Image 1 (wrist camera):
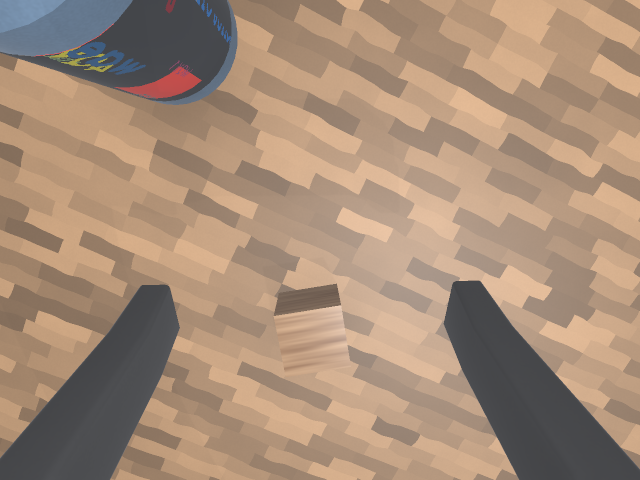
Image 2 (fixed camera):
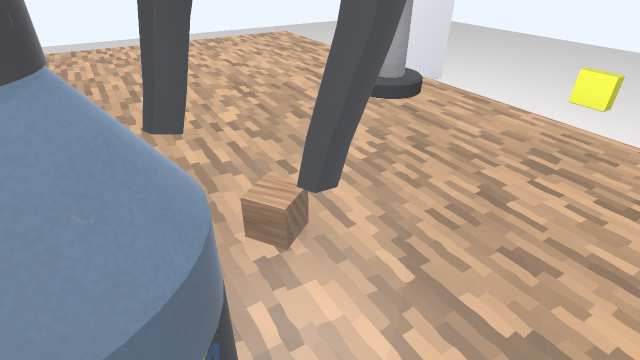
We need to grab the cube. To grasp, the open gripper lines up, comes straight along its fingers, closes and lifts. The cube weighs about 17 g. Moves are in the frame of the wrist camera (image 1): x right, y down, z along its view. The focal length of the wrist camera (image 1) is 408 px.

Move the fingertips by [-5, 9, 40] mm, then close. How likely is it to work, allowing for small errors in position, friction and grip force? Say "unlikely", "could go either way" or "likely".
could go either way
